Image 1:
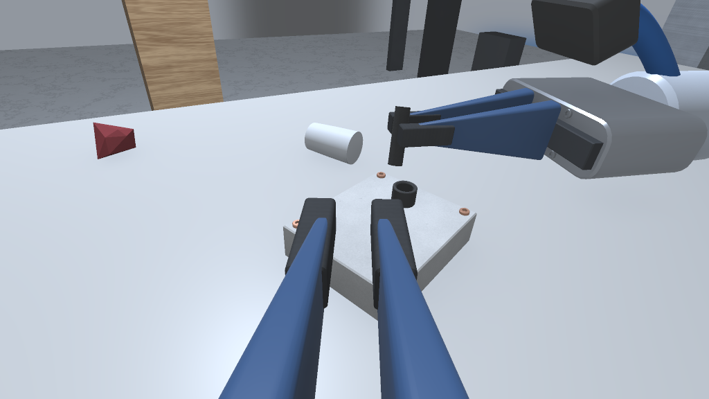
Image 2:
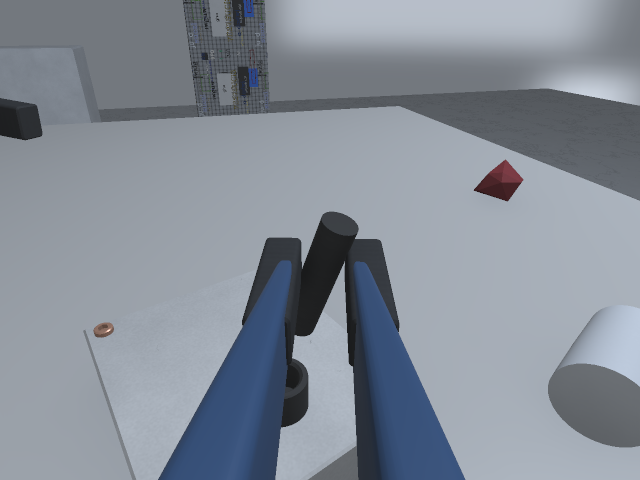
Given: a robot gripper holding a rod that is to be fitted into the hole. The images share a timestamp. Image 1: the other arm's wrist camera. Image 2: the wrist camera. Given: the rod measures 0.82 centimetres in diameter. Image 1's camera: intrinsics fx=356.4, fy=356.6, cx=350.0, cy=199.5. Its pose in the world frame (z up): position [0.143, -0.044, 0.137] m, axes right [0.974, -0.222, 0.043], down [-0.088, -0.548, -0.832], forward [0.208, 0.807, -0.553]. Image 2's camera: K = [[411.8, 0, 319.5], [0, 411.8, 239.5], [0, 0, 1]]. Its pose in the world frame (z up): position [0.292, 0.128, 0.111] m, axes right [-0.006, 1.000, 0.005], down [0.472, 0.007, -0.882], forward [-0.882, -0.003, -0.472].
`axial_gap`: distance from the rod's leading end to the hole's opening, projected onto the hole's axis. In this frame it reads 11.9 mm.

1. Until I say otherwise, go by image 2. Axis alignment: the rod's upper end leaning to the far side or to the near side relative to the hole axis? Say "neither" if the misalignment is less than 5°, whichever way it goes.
Near side
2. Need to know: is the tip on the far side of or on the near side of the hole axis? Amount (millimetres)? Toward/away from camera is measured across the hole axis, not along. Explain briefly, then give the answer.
Image 2: tip at (299, 323), hole at (280, 375)
Image 1: tip at (395, 164), hole at (405, 186)
Let g be the gap along the axis, d the offset away from image 2's camera, and s the offset to the right in image 2
s ≈ 5.3 mm
In image 2 it looks 12.1 mm out along the axis: 0.69 g + 0.72 d - 0.02 s = 12.1
In image 1 it looks 11.2 mm out along the axis: 0.86 g - 0.26 d + 0.44 s = 11.2
Solving: g = 12.0 mm, d = 5.5 mm
Answer: 5.5 mm to the far side
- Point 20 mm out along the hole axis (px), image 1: (409, 154)
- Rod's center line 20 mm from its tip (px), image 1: (400, 128)
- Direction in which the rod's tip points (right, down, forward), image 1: [-0.10, 0.96, 0.26]
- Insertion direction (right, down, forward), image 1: [-0.04, 0.83, 0.55]
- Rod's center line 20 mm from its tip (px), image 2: (323, 264)
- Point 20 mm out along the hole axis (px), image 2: (276, 312)
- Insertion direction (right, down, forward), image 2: [0.00, 0.88, 0.47]
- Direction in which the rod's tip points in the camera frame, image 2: [-0.30, 0.77, 0.56]
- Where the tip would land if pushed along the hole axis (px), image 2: (299, 358)
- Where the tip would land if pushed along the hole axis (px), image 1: (392, 183)
